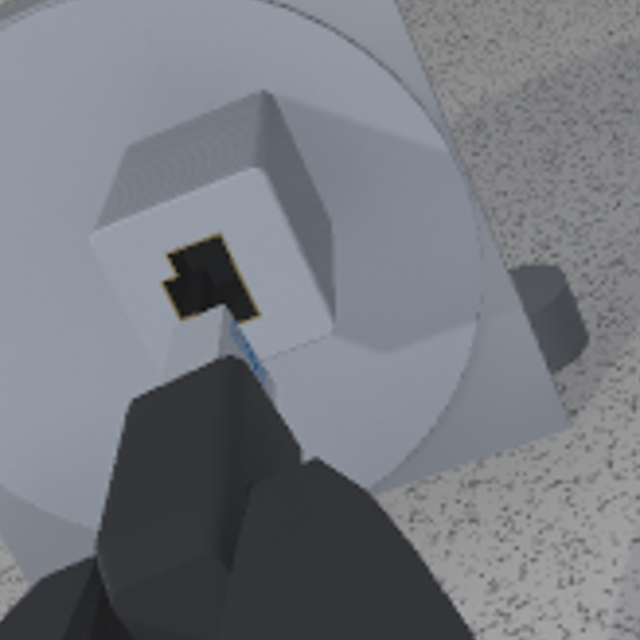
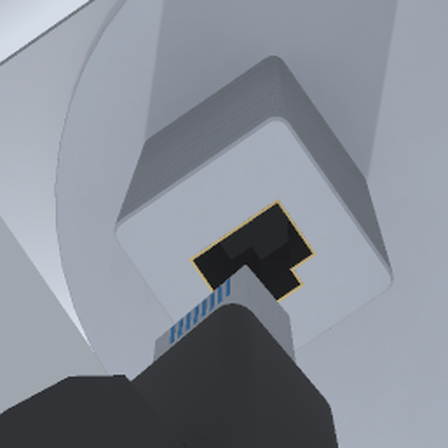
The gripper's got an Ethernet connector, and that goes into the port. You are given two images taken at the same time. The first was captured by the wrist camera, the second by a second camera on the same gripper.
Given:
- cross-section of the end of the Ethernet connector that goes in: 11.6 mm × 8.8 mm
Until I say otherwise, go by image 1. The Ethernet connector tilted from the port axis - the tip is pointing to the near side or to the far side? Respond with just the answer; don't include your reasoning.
Near side

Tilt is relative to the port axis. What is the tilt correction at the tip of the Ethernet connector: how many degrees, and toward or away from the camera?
2.0° away from the camera

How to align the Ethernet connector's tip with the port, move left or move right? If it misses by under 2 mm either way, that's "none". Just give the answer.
Left

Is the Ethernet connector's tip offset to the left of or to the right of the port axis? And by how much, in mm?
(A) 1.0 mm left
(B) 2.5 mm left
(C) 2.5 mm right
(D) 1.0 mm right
C

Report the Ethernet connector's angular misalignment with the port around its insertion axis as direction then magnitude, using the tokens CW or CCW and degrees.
CCW 5.4

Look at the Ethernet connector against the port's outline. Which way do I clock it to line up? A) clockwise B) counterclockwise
A

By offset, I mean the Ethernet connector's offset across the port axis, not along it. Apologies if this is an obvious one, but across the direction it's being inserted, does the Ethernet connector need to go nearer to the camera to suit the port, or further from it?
further

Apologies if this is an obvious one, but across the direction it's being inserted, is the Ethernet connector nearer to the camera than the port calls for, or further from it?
nearer
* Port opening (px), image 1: (213, 285)
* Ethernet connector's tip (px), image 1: (224, 355)
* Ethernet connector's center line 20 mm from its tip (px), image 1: (211, 458)
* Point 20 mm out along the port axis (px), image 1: (201, 359)
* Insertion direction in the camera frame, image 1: [0.07, -0.35, 0.93]
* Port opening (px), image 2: (252, 256)
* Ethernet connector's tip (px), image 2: (222, 326)
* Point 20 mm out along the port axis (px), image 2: (251, 336)
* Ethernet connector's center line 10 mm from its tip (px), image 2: (222, 378)
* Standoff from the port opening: 23.0 mm
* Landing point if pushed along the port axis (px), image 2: (229, 236)
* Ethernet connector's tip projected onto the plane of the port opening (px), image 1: (235, 269)
